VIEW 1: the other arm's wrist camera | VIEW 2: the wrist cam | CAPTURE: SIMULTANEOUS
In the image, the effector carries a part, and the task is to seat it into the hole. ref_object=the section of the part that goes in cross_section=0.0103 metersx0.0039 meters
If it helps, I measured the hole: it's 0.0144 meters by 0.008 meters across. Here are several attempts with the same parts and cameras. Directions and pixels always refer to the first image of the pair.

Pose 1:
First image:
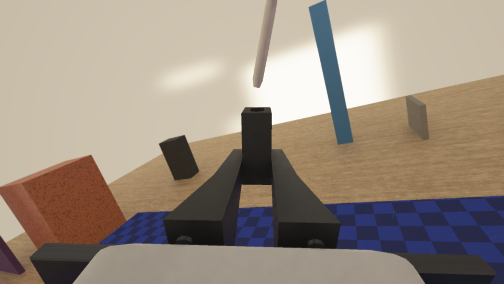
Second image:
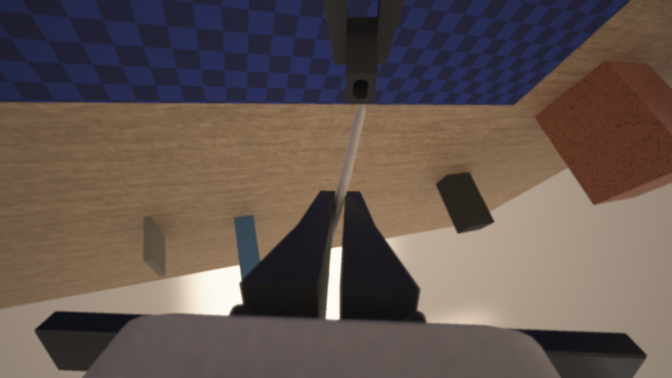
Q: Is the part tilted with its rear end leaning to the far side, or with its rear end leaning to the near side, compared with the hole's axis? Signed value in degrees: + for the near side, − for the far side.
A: -3
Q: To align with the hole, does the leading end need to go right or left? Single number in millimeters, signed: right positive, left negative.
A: 0
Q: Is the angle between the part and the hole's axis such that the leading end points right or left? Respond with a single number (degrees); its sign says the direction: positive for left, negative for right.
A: +11
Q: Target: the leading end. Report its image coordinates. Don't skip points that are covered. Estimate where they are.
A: [256, 87]
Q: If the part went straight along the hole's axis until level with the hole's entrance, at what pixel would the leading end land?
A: [256, 109]
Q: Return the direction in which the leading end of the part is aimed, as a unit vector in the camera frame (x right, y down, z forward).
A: [-0.18, 0.96, 0.22]
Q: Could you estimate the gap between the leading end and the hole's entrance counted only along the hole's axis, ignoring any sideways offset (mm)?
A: 12 mm

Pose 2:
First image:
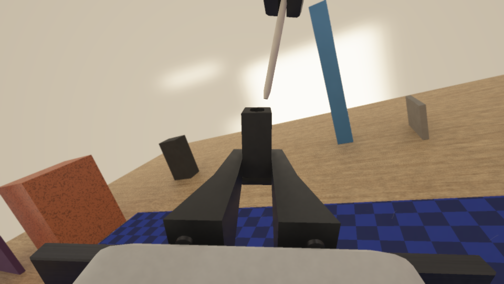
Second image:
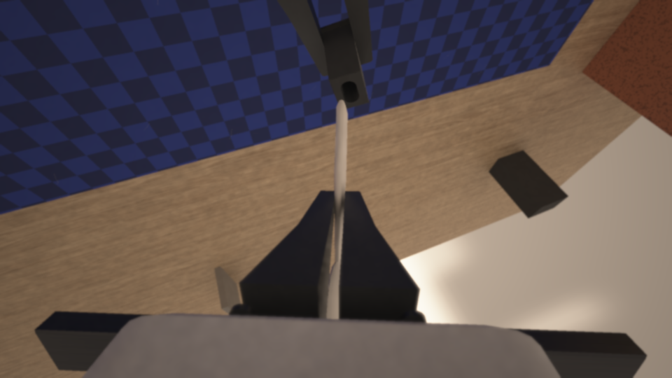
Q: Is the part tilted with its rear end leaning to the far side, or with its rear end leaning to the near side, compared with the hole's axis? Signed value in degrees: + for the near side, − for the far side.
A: -9
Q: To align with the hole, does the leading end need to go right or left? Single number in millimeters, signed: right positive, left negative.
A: -5
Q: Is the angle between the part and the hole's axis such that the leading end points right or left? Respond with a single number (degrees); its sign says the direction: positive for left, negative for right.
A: +11
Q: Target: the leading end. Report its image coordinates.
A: [265, 98]
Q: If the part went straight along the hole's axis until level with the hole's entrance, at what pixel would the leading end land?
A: [265, 109]
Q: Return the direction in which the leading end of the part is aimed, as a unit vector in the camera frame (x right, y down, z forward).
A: [-0.18, 0.97, 0.13]
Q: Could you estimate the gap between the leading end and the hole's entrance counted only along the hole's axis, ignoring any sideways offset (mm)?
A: 6 mm

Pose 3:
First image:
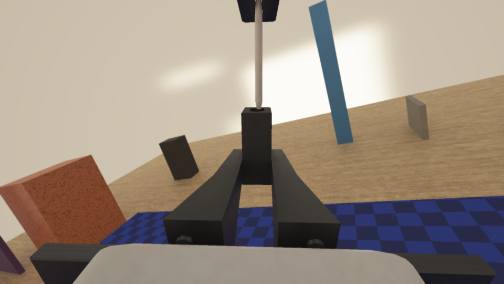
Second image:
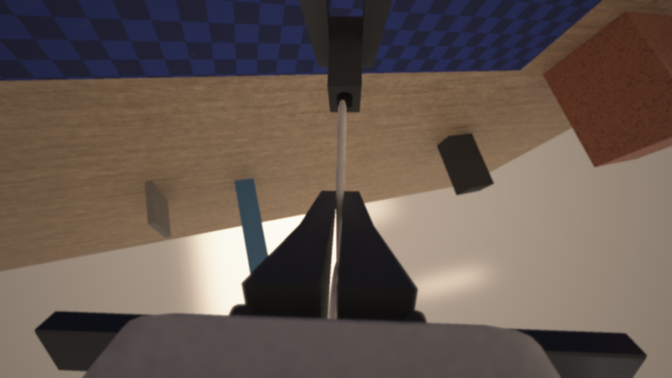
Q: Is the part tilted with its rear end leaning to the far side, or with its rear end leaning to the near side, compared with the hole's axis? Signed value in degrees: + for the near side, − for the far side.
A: 0
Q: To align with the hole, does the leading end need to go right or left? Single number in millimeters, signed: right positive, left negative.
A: -1
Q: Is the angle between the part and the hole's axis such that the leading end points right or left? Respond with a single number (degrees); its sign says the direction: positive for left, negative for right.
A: 0
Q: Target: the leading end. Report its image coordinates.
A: [259, 108]
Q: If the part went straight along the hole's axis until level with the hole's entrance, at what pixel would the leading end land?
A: [259, 109]
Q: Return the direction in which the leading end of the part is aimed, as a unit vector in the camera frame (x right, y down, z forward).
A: [0.01, 0.96, 0.28]
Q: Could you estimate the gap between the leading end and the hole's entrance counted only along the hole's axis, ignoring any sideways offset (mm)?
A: 0 mm

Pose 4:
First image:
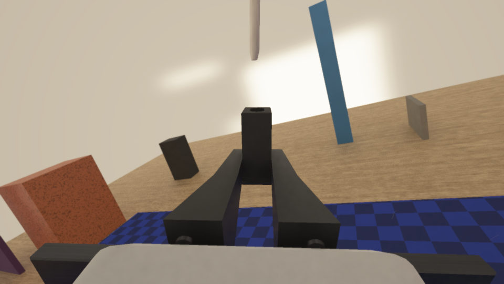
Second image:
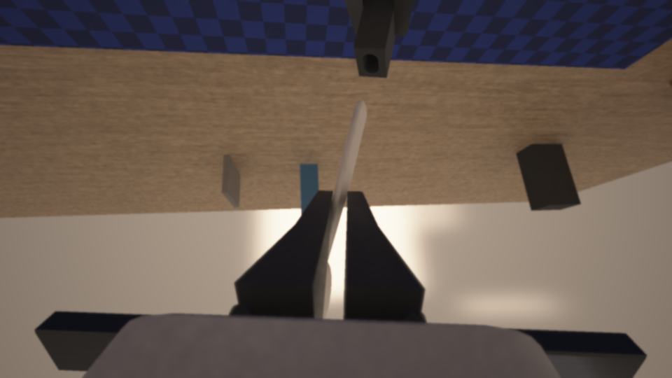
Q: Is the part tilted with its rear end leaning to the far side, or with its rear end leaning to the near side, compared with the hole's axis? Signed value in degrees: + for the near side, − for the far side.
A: 0
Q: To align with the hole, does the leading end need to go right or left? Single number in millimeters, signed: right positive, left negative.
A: +1
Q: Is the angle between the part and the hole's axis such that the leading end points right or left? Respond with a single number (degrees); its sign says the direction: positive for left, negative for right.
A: +1
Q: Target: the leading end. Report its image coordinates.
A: [254, 60]
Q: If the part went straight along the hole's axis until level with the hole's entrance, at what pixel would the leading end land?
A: [254, 110]
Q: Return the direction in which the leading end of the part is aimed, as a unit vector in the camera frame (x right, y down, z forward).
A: [0.00, 0.96, 0.28]
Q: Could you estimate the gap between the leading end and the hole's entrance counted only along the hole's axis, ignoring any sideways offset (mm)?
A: 26 mm

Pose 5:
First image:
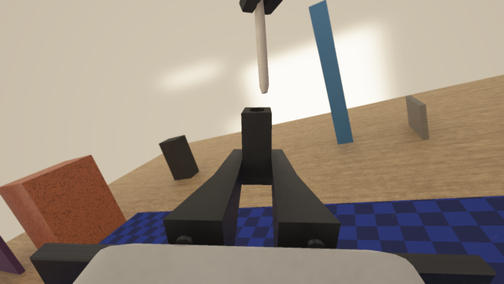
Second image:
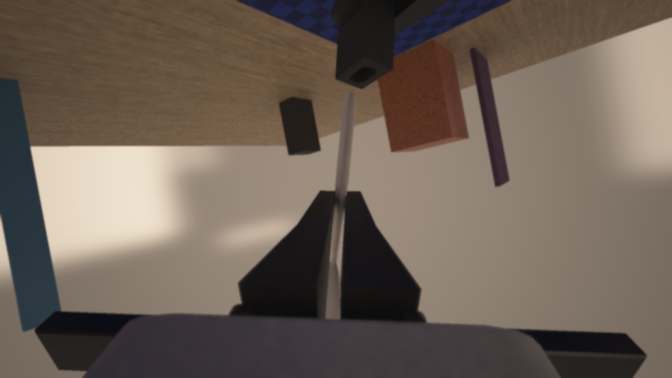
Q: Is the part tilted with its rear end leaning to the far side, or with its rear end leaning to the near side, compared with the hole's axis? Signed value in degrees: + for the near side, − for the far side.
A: -11
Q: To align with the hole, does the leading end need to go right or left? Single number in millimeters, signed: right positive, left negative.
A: -4
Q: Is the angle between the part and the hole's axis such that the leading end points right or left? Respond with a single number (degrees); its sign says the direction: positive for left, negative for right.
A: -4
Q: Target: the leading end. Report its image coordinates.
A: [264, 93]
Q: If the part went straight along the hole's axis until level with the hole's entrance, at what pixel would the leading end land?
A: [264, 108]
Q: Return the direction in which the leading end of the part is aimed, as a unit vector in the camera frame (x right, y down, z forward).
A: [0.07, 0.99, 0.10]
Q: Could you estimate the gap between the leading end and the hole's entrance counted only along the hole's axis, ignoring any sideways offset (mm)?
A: 9 mm

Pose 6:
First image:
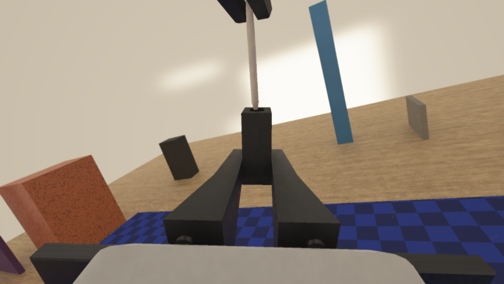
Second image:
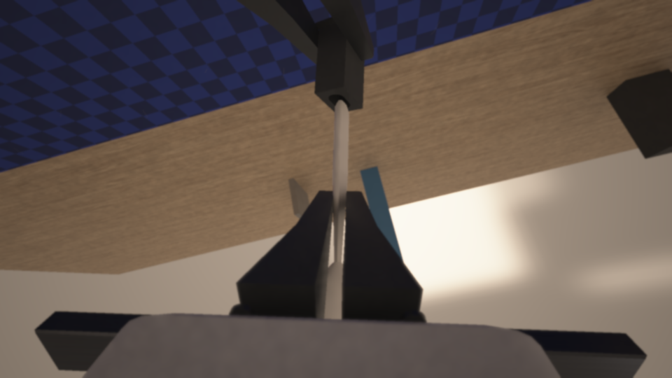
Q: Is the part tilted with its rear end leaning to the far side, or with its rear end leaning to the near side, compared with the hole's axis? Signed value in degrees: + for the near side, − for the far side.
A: +3
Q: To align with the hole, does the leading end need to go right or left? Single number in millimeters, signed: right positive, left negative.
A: +1
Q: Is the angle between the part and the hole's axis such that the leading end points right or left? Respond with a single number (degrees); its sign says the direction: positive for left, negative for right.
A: -3
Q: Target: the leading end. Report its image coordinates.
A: [255, 108]
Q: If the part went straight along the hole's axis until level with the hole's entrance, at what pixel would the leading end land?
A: [255, 109]
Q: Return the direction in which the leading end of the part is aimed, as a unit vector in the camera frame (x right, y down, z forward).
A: [0.07, 0.94, 0.33]
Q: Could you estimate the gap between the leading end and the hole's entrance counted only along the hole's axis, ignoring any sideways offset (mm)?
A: 0 mm
